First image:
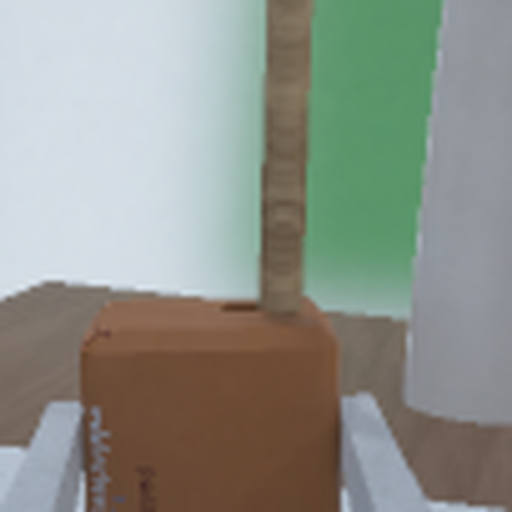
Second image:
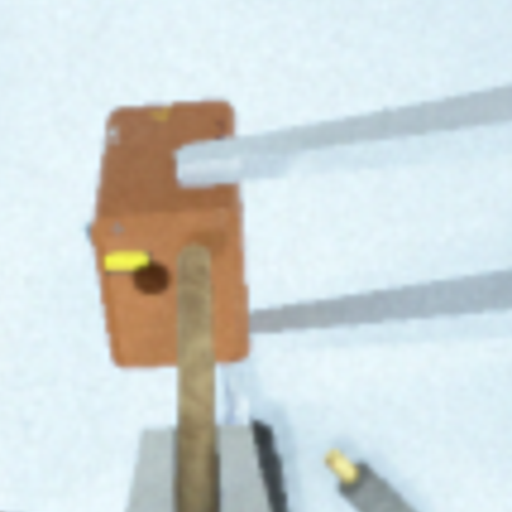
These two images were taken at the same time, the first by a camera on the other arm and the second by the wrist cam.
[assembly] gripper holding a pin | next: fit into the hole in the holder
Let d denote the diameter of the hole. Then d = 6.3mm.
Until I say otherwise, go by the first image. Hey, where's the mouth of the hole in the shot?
(246, 307)

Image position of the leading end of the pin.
(280, 312)

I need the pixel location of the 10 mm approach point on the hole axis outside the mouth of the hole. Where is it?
(245, 226)

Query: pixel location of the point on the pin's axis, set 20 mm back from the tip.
(285, 142)

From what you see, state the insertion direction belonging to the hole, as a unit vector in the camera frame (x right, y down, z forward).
[0.02, 0.98, 0.18]

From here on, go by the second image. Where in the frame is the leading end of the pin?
(194, 257)

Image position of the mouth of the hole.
(151, 278)

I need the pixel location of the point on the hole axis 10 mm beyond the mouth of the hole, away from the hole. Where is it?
(149, 315)

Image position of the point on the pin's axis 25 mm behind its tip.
(195, 348)

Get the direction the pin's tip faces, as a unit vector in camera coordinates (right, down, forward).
[0.00, -0.56, 0.83]

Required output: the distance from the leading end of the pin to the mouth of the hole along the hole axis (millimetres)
0.6

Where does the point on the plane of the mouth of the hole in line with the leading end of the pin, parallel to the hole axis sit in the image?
(194, 254)

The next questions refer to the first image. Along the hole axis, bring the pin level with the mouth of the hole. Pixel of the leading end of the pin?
(280, 317)

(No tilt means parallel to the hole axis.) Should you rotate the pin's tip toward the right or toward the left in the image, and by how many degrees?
Toward the right, 2°

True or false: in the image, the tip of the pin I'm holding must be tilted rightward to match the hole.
True

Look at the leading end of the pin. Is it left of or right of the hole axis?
Right

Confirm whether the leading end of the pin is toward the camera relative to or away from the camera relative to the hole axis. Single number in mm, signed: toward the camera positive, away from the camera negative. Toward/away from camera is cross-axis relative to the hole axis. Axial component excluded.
7.0

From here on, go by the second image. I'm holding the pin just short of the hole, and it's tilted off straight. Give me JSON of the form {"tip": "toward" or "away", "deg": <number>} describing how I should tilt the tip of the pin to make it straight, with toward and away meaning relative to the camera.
{"tip": "toward", "deg": 2}
